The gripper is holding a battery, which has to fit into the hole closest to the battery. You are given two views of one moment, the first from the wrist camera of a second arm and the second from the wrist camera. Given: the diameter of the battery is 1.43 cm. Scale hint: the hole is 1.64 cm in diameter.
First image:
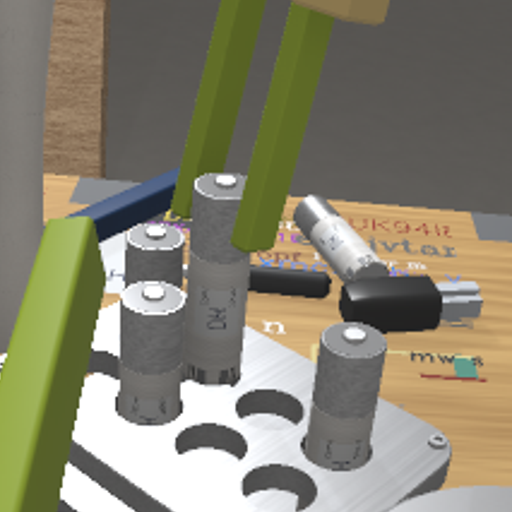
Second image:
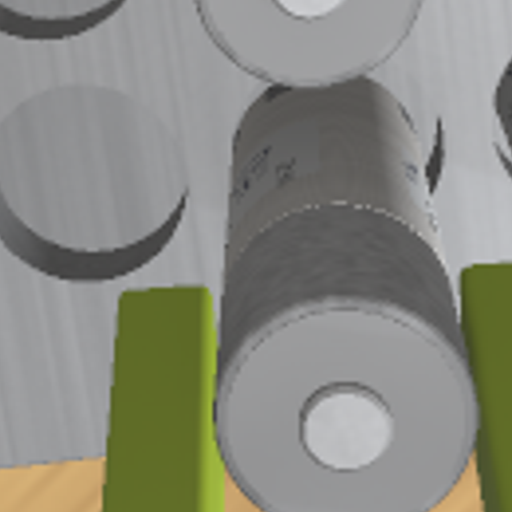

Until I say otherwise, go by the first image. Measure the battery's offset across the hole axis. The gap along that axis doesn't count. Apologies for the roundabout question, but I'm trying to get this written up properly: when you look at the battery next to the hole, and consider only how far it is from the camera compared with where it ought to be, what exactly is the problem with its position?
It's too close to the camera
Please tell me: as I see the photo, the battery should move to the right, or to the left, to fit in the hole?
To the left
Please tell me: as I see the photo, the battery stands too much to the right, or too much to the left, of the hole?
Too much to the right
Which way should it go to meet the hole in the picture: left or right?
Left
